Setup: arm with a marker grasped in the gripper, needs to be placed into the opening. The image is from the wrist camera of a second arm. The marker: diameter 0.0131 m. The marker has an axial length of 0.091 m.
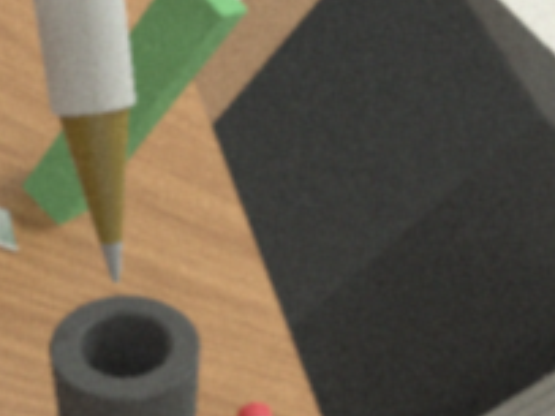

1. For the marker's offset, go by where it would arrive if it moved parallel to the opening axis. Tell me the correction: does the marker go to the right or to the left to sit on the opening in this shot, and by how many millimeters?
To the right, 1 millimeter
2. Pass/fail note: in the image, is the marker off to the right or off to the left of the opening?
Off to the left
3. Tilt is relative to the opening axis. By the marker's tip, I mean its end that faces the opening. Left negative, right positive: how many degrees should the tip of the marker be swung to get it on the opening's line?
-5°
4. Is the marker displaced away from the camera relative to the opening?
Yes
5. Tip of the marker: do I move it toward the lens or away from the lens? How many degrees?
Away from the lens, 20°
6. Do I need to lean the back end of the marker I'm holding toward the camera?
Yes.
